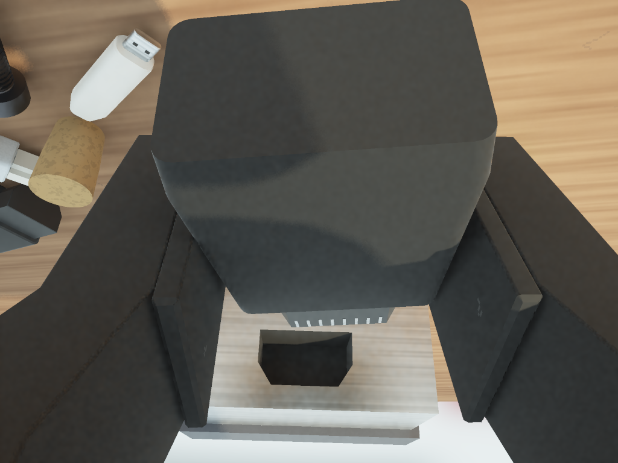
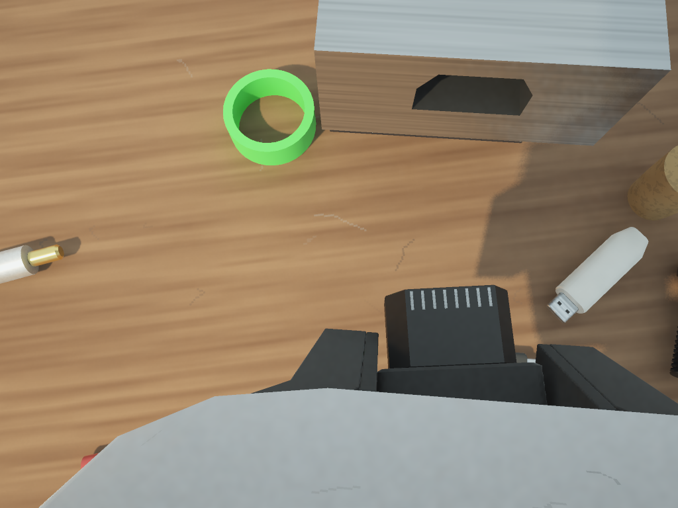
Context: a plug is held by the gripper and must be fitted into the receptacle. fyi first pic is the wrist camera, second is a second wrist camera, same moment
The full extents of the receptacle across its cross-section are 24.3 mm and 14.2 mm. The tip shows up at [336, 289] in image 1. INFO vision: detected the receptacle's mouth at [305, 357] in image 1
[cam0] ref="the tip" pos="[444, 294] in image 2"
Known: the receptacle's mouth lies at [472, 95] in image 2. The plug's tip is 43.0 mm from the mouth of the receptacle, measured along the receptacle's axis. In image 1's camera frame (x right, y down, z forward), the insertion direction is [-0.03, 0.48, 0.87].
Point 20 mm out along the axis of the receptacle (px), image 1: [307, 334]
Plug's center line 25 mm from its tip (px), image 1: [330, 224]
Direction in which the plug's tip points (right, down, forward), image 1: [0.08, 0.45, 0.89]
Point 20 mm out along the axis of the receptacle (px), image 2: [471, 183]
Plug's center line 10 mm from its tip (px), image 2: [449, 345]
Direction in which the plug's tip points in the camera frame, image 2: [-0.04, -0.96, 0.27]
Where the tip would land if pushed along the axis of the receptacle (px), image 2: [450, 97]
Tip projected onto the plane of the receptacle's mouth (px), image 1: [323, 352]

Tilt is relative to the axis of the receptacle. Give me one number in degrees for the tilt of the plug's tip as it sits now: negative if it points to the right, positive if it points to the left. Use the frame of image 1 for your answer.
-7°

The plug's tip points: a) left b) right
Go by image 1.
b

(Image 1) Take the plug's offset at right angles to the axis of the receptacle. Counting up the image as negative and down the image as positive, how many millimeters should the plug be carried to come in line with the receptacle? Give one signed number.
+1.3 mm

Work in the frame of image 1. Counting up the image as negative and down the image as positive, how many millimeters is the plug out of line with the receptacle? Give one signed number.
-1.3 mm

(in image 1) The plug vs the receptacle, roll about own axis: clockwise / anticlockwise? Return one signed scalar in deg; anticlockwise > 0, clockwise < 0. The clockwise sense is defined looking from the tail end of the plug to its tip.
3

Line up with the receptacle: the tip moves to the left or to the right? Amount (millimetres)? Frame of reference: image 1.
4.6 mm left

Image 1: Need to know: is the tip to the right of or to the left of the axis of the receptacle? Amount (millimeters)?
4.6 mm right

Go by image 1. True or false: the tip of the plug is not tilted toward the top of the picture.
False

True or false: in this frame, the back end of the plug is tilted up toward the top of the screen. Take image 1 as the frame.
False

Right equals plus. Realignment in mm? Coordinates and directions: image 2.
4.7 mm

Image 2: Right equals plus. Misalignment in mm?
-4.7 mm
